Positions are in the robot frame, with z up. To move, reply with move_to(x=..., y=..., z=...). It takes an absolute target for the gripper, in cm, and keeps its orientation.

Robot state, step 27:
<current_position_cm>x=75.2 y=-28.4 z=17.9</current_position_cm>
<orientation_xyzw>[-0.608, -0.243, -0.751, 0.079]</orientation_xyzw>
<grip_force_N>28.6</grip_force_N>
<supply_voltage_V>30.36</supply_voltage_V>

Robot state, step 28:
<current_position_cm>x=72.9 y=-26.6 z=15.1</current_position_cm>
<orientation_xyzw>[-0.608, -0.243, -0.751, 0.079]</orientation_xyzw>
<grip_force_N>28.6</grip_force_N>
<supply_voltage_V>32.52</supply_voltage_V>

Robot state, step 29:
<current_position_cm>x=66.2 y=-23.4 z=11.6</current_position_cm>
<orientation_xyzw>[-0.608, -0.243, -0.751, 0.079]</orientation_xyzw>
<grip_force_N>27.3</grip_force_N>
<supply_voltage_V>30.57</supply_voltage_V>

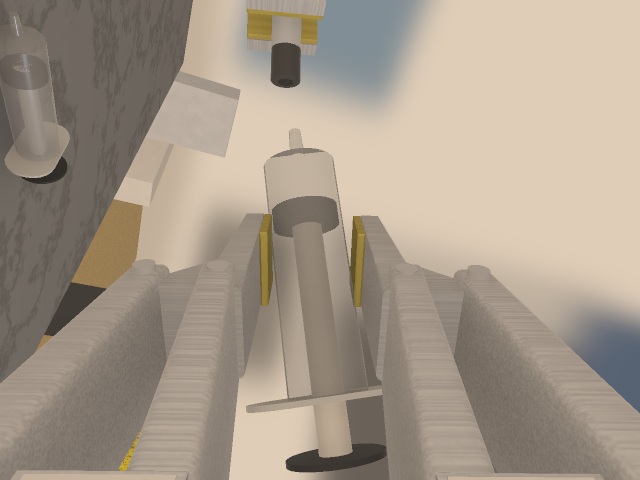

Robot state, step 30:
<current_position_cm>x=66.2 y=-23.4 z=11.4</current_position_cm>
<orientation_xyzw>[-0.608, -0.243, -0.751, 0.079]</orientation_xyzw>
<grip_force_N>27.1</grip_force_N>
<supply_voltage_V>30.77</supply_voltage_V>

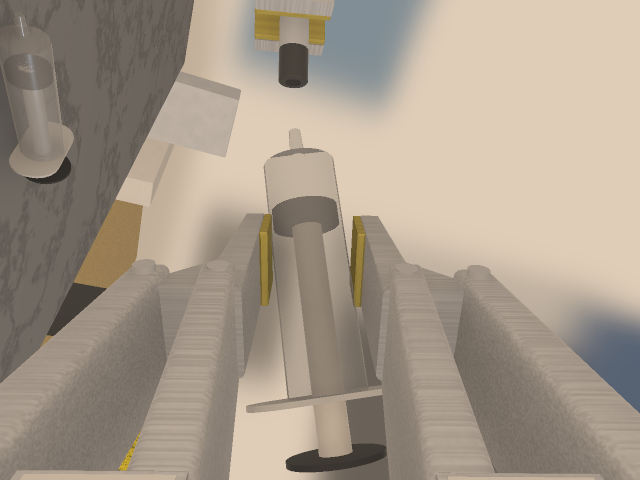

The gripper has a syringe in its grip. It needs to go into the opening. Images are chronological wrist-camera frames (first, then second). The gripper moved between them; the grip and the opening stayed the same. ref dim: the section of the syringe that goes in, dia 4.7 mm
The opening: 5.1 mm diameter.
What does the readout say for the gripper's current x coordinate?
66.2
